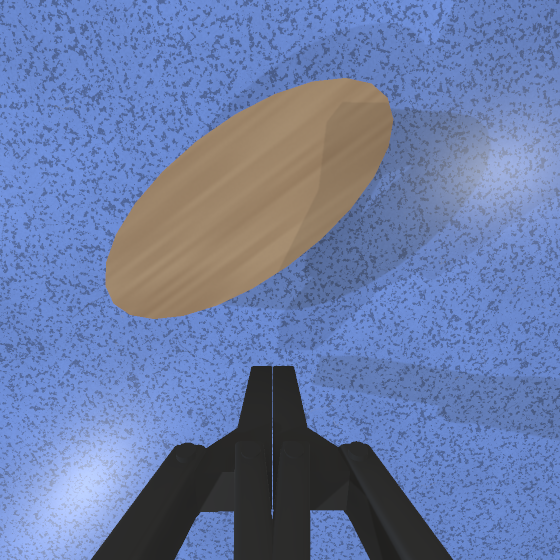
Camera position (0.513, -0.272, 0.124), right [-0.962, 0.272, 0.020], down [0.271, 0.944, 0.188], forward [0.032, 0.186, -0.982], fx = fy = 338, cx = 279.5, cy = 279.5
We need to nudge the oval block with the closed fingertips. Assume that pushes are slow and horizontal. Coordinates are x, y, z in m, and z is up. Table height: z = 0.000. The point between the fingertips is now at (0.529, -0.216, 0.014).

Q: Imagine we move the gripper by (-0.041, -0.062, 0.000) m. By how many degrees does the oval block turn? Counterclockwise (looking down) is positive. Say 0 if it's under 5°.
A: 20

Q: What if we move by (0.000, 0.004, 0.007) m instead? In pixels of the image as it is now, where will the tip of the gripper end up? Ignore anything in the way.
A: (276, 403)

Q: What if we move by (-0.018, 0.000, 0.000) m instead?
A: (323, 367)
